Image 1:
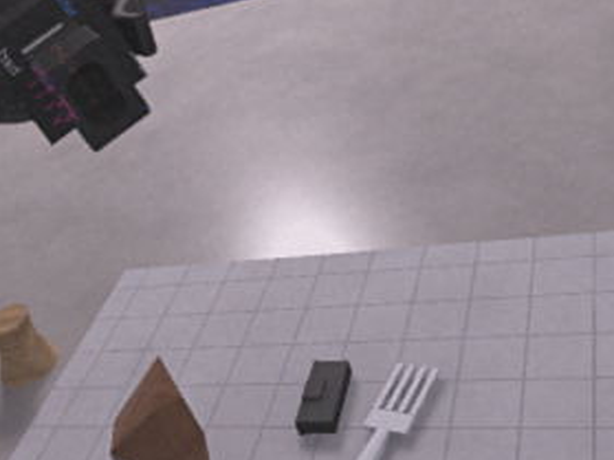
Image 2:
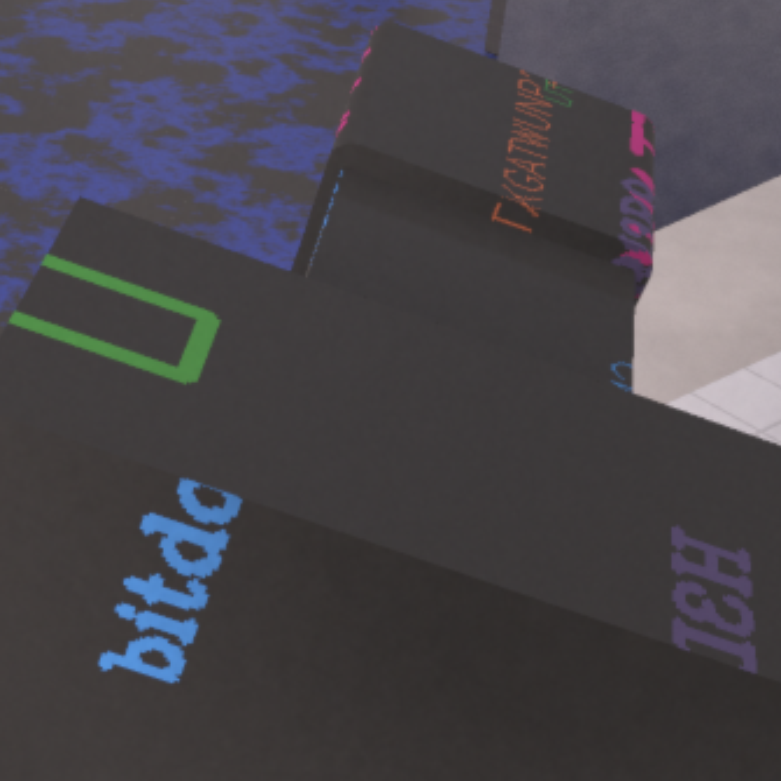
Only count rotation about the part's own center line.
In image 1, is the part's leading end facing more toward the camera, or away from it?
Toward
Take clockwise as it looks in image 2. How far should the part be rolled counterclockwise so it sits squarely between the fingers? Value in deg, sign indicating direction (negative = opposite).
17
